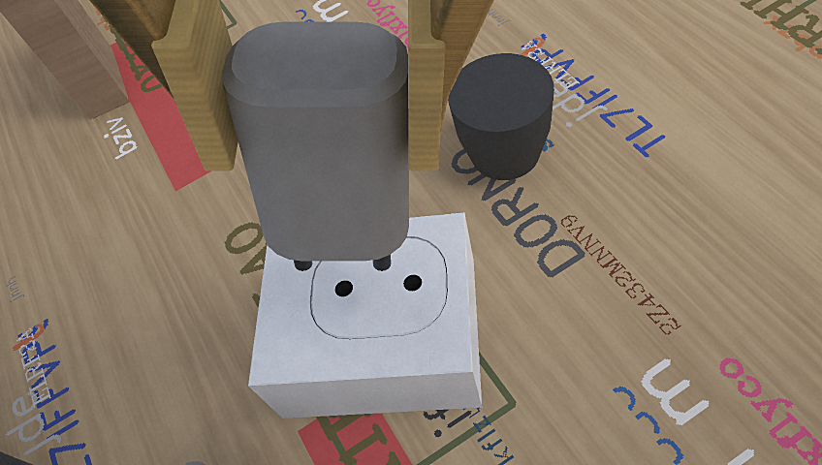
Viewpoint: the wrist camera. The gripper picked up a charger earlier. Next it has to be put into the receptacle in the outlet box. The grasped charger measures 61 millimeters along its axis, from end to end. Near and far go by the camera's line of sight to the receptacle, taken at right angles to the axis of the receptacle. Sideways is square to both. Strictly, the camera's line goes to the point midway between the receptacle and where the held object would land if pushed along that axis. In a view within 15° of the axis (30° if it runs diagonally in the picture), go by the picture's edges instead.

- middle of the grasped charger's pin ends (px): (342, 265)
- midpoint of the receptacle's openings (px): (378, 285)
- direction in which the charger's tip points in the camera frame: [0.00, 0.63, 0.78]
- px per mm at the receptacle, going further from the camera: 3.2
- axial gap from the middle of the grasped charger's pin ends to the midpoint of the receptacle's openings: 20.3 mm
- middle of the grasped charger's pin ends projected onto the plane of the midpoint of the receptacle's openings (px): (362, 302)
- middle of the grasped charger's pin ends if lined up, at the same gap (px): (360, 247)
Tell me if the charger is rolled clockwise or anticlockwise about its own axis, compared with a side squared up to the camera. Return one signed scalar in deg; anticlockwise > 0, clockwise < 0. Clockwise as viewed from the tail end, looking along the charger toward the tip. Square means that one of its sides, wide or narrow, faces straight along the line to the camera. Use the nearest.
-10
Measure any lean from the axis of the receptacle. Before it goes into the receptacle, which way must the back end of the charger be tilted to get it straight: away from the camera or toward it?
The back end must be tilted 2° toward the camera.
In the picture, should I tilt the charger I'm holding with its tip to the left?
No
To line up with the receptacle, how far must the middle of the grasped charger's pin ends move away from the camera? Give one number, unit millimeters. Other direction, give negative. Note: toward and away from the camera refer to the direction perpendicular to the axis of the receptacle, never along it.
2.5
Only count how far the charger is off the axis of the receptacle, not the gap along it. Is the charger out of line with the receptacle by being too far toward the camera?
Yes
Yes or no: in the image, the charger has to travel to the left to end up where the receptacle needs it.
No
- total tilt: 12°
